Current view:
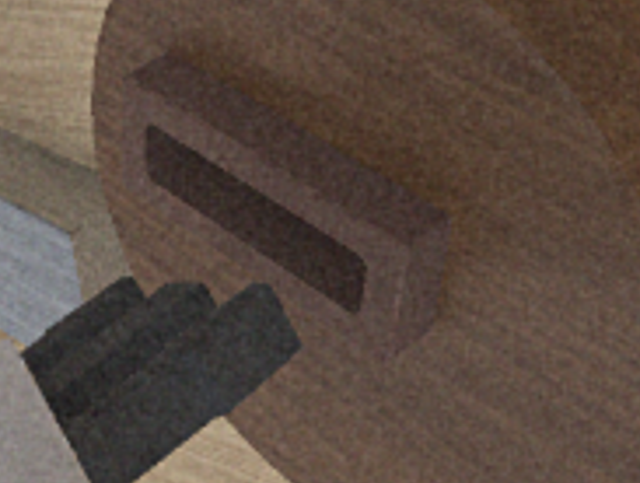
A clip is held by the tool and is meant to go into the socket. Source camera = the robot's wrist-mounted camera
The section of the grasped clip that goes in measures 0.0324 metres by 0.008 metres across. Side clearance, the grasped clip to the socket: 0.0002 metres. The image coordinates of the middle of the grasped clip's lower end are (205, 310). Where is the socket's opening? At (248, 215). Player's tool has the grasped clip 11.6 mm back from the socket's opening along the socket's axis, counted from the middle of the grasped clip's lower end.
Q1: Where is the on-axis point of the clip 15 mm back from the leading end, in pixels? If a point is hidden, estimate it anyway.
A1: (101, 390)

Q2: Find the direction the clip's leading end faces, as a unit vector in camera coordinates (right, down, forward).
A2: [0.78, -0.56, 0.28]

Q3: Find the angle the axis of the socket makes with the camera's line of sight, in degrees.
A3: 56°

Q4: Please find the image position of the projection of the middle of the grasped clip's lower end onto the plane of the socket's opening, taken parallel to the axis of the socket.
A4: (281, 259)

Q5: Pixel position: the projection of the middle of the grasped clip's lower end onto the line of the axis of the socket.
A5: (171, 264)

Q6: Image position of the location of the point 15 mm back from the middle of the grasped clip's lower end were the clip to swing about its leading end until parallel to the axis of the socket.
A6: (100, 379)

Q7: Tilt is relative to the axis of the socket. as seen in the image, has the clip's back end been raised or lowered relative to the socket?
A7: it's been lowered.

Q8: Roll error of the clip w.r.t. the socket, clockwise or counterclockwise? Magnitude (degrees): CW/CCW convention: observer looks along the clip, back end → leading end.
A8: Counterclockwise, 35°

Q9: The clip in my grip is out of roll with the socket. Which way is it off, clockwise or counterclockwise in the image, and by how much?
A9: Counterclockwise, by 35°.

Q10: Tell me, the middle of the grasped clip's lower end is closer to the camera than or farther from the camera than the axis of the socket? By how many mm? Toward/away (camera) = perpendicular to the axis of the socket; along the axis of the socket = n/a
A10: Closer, 0.6 mm

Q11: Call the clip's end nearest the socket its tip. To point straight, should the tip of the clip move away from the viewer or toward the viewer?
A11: away

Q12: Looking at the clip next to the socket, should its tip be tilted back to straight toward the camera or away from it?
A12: Its tip should be tilted back away from the camera.

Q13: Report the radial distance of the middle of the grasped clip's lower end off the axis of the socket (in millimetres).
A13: 6.1 mm
